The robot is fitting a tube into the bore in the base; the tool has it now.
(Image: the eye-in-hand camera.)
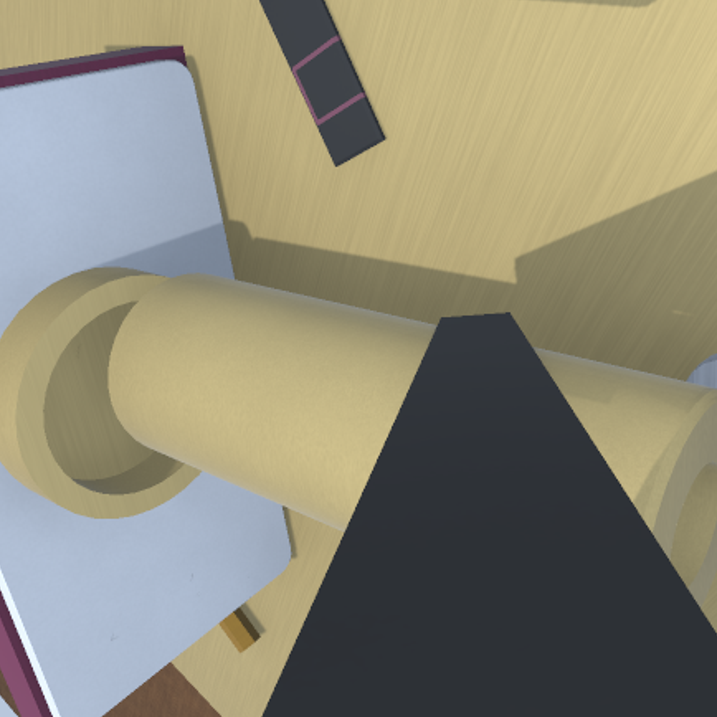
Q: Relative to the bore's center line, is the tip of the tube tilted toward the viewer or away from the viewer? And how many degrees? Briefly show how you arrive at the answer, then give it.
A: Tip at [191, 363]
50 mm back along its center line: [364, 419]
If it were straight, that would be at [364, 419]
The difference has a component of 0.0 px away from the viewer
At about 3.4 px/mm, that's 0.0 / 3.4 = 0.0 mm
Its tail end leans asin(0.0 / 50) = 0° that way
=> 0°

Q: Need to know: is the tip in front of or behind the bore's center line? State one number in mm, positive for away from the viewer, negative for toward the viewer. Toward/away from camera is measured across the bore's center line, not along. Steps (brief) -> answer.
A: Tip at [191, 363], bore at [140, 398]
Gap along the axis ≈ 1.4 mm
Pushed straight in, it lands at [187, 362]
Its miss has a component of 30.2 px away from the viewer
Scale that way ≈ 3.86 px/mm
Offset = 30.2 / 3.86 = 7.8 mm
=> 7.8
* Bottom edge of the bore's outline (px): [102, 493]
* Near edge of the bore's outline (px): [52, 370]
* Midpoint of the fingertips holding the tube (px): [485, 449]
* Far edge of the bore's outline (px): [212, 421]
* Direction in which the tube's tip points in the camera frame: [-0.81, -0.20, 0.55]
